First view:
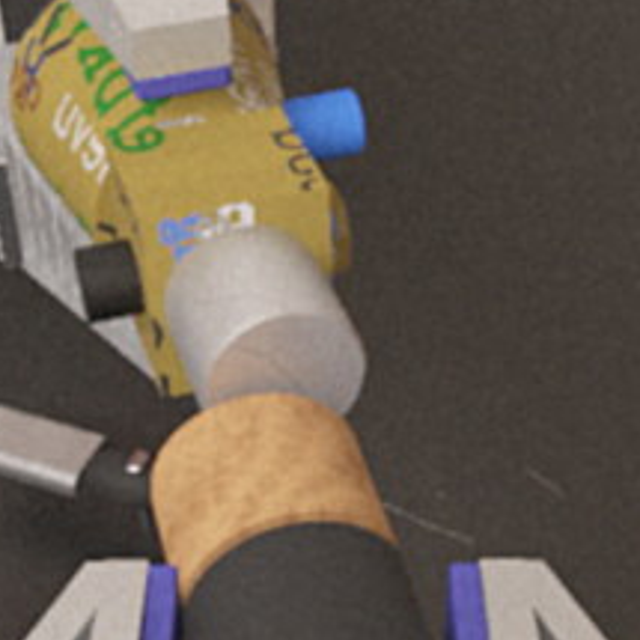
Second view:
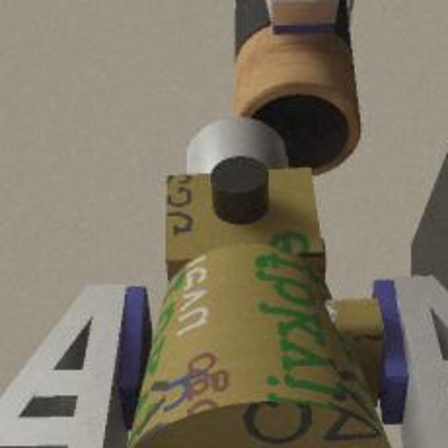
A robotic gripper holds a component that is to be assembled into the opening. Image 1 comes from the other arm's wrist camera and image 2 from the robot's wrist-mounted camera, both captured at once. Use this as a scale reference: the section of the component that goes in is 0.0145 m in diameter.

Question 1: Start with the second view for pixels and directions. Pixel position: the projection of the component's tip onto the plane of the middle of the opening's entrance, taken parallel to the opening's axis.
[236, 152]
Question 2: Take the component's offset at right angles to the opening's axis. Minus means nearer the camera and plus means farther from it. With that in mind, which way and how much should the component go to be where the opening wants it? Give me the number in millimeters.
-3 mm
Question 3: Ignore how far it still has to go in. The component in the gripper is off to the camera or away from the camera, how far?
Away from the camera, 3 mm.
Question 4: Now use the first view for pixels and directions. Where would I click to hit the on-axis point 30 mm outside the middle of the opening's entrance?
[191, 272]
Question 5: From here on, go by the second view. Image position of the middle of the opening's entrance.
[297, 134]
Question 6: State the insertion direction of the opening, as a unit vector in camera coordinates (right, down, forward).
[0.01, -0.73, 0.68]
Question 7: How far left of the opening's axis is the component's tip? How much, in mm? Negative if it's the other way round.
9
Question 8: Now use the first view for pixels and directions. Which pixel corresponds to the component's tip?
[284, 383]
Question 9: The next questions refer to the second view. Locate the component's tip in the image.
[236, 155]
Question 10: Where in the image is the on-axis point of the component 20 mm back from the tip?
[243, 252]
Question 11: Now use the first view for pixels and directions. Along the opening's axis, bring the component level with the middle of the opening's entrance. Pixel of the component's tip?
[286, 388]
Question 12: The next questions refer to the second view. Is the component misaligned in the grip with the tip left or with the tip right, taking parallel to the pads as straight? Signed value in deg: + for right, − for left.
-2.3
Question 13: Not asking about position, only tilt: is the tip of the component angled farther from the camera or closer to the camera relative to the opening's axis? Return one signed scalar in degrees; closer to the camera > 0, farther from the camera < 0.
-3.2
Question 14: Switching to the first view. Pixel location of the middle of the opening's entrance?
[254, 472]
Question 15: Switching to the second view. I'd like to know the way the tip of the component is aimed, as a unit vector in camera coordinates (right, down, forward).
[-0.04, -0.69, 0.72]
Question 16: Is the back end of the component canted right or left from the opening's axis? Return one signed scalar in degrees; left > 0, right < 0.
-3.0
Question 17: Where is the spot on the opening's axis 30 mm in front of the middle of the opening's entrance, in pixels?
[306, 297]
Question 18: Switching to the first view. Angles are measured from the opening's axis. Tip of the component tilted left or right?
Right
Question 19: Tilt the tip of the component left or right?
Left
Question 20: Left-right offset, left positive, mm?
-5 mm
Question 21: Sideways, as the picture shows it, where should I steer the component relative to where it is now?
Further left
